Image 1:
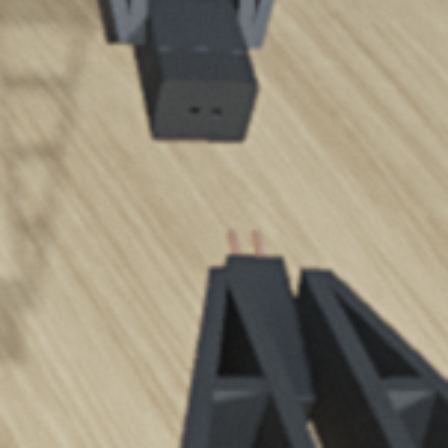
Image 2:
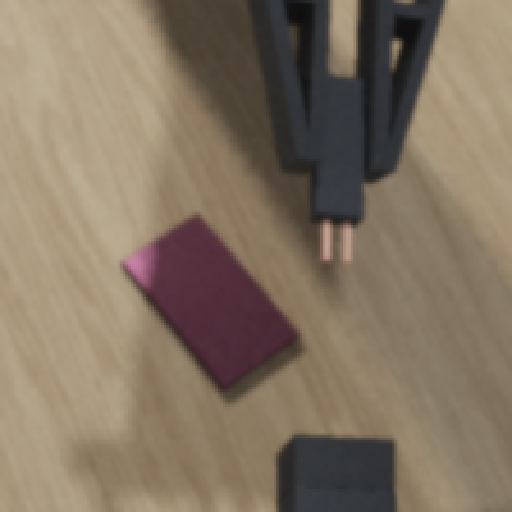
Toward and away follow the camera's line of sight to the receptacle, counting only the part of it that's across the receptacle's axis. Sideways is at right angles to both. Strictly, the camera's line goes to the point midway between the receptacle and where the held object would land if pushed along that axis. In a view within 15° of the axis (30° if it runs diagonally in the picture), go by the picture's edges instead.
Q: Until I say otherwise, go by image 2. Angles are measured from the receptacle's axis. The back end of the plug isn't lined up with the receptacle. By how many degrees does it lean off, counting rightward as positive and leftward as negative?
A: +3°

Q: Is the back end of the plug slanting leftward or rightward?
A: It slants rightward.

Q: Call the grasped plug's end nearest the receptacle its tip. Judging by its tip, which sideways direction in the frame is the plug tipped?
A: Left

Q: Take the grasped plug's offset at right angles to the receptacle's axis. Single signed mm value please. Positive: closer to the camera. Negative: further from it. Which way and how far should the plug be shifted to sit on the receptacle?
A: -3.4

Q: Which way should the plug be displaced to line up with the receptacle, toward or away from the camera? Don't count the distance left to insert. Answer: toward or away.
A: away

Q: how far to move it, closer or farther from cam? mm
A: farther, 3.4 mm

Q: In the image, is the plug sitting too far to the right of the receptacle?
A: Yes

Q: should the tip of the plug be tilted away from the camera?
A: no
